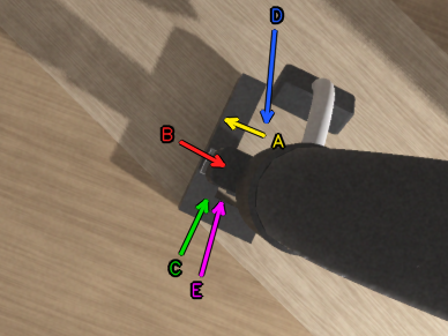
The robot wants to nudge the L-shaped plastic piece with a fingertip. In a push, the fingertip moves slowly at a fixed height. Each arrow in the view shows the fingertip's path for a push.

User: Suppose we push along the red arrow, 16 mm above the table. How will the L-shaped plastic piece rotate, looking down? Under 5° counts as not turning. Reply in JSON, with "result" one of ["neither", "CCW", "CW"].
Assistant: {"result": "neither"}
